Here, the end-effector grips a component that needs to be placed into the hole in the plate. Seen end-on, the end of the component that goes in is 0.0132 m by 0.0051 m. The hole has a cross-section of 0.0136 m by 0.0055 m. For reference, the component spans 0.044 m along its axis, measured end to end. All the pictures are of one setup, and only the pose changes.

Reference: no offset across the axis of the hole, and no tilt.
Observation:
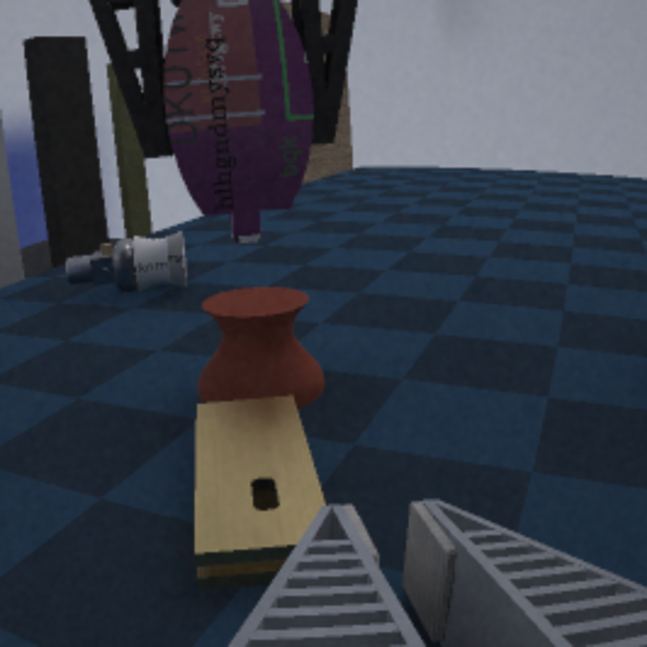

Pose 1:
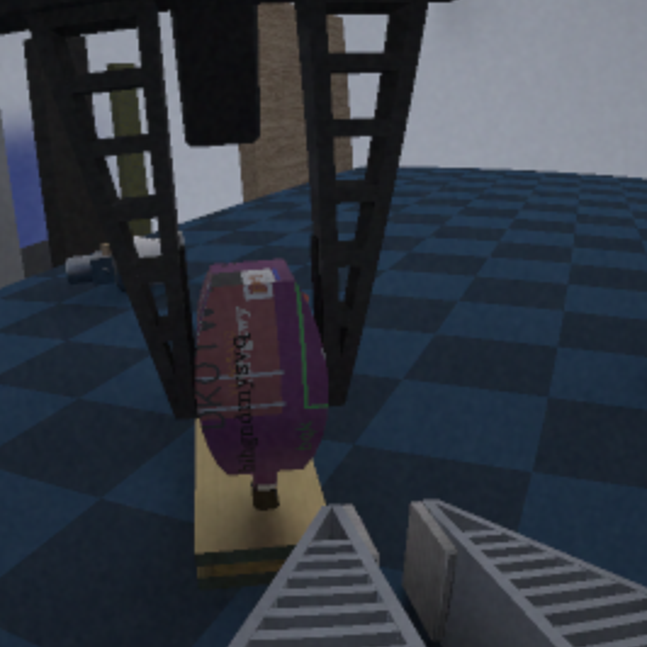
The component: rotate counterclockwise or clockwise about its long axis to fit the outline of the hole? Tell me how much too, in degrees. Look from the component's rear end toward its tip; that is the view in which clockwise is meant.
0 deg
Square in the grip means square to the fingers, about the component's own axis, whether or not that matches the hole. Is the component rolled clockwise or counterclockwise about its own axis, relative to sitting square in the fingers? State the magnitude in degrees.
0 deg
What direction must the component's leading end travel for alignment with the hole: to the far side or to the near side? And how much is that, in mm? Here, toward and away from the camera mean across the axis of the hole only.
0.1 mm to the far side
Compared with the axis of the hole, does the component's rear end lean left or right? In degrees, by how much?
0 deg
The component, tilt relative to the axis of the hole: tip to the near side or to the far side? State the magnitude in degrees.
0 deg
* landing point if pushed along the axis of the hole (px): (265, 493)

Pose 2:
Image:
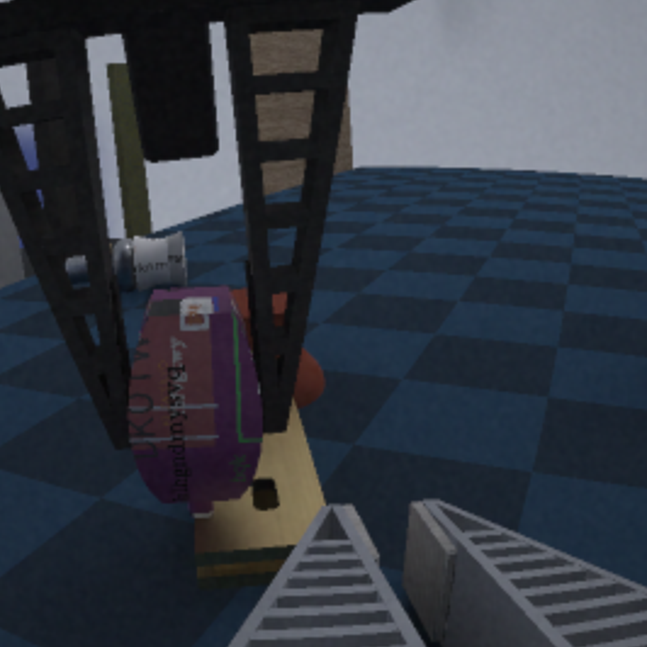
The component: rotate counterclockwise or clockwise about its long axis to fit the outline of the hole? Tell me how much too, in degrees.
1 deg clockwise
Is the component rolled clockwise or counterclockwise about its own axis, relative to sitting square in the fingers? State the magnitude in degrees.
0 deg
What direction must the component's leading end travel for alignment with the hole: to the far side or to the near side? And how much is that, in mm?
3.0 mm to the far side
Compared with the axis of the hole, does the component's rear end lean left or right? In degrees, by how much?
3 deg right
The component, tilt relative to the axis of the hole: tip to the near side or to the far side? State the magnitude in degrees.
0 deg
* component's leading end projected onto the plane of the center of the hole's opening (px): (201, 506)

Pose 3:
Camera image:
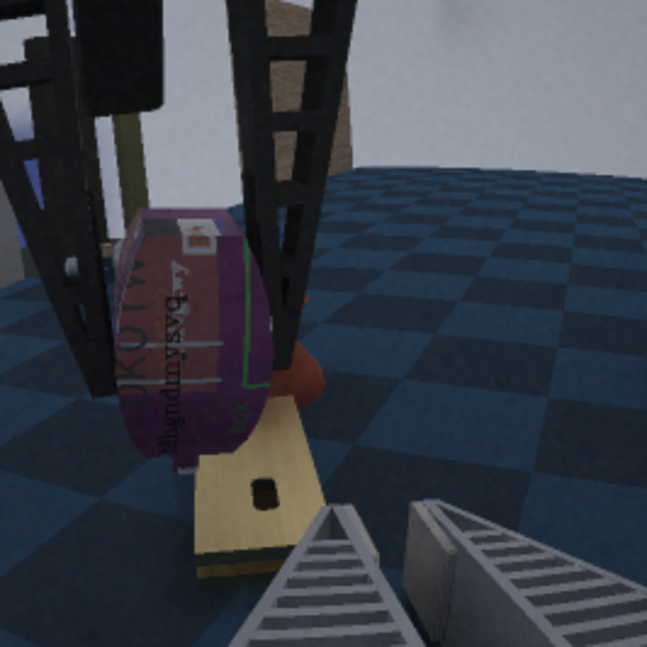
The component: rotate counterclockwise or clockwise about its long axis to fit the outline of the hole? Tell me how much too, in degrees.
7 deg clockwise
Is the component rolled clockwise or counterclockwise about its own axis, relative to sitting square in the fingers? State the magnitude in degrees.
2 deg clockwise
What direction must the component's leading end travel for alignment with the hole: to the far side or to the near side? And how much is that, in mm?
14.5 mm to the far side
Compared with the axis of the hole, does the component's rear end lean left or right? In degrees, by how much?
7 deg right
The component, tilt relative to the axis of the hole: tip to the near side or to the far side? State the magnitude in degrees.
5 deg to the far side
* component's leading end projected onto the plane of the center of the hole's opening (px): (193, 537)

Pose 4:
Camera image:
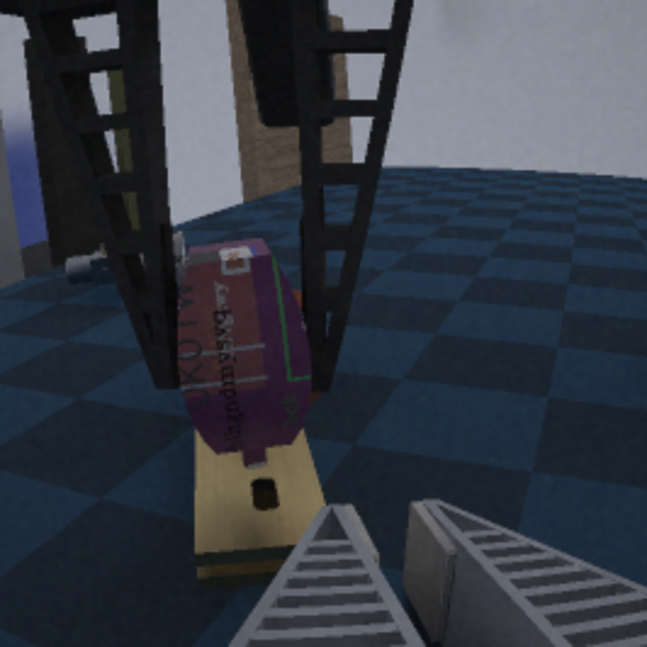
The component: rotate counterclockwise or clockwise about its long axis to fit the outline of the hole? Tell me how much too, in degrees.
1 deg clockwise
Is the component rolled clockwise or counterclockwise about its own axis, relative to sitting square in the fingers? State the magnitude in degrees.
15 deg counterclockwise
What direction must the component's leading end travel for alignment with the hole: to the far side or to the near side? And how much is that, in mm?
1.7 mm to the near side
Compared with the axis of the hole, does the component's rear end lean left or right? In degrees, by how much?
2 deg left
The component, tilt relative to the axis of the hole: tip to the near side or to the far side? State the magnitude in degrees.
1 deg to the near side
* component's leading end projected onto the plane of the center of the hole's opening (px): (256, 489)

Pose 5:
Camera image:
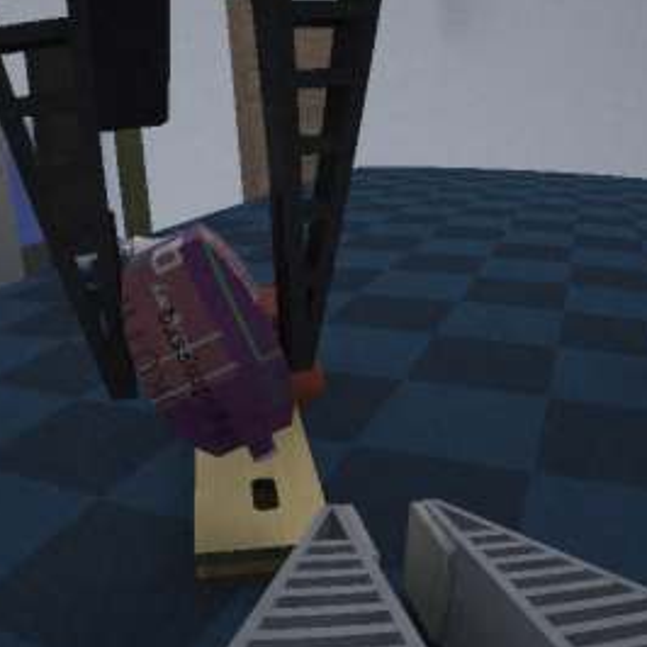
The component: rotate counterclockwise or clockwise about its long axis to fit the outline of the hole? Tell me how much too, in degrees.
1 deg clockwise
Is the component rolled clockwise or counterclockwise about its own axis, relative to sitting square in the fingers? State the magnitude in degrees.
11 deg clockwise
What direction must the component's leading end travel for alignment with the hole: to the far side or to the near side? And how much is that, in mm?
5.9 mm to the far side
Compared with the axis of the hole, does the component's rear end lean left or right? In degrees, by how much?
21 deg left
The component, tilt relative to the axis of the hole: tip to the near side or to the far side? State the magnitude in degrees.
1 deg to the near side
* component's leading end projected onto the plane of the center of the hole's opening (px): (267, 507)
